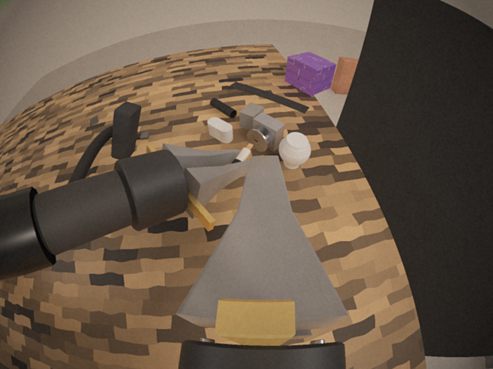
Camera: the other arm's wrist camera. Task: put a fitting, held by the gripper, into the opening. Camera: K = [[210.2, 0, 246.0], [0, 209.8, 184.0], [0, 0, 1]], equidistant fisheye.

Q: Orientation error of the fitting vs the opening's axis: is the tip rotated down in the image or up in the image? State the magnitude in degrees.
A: up, 11°
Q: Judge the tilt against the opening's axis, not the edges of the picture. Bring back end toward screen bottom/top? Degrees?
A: Toward screen top, 11°
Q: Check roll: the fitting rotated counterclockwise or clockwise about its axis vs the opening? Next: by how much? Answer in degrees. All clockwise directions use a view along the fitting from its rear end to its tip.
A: Can't tell exactly from this view: probably between 14° clockwise and 73° counterclockwise. A closer look or another angle would help.
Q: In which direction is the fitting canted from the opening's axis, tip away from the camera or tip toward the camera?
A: away
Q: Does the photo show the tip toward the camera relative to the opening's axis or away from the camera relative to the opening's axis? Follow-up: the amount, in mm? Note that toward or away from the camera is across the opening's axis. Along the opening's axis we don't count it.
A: Can't tell exactly from this view: probably between 9.0 mm toward and 2.0 mm away. I'd look again from closer, or from another side.
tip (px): (251, 144)
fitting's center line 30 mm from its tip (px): (240, 159)
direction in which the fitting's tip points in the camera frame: [0.48, -0.72, 0.50]
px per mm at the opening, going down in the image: 0.7
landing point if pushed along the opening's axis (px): (256, 139)
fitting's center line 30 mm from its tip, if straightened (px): (235, 157)
